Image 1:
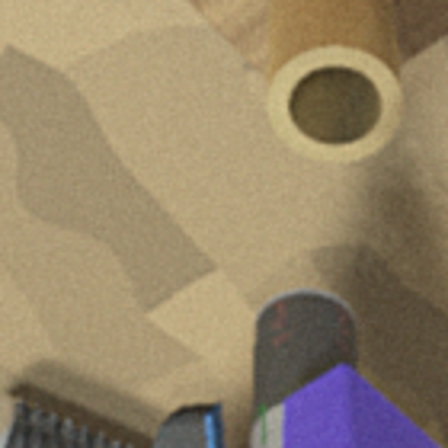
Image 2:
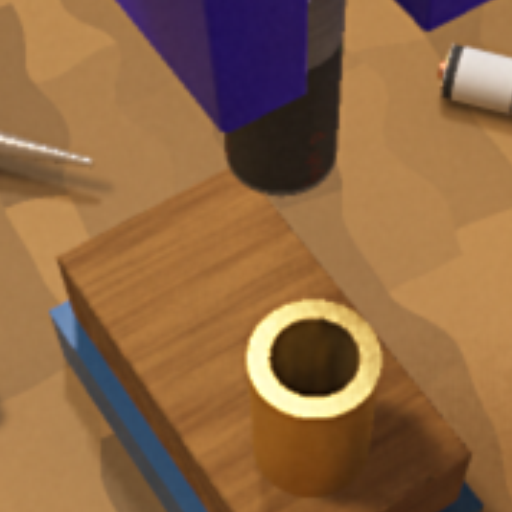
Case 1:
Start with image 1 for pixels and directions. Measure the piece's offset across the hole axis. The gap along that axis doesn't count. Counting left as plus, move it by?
-4 mm
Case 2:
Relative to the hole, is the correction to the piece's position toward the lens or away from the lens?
Toward the lens
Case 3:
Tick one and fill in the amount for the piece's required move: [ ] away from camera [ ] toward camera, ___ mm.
Toward camera, 1 mm
